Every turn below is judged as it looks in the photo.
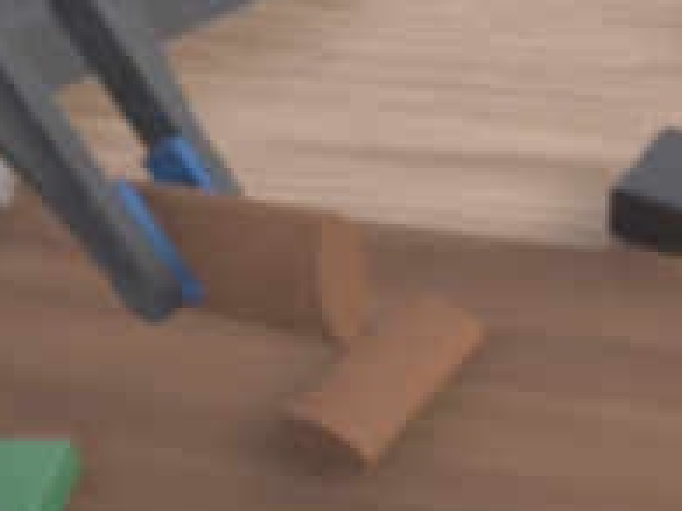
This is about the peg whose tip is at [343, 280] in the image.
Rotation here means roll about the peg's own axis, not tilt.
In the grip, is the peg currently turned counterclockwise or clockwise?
clockwise
